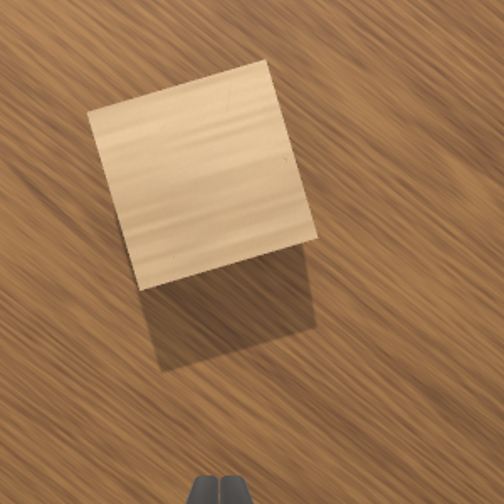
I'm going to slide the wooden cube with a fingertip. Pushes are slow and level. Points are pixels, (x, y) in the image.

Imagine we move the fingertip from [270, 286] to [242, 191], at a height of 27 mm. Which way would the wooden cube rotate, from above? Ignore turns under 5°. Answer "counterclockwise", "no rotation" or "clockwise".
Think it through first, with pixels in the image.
In the image, it goes mostly up.
The center of mass is at [204, 171].
The push's line passes right of the center of mass.
Pushing up, right of the center of mass, turns it counterclockwise.
Answer: counterclockwise
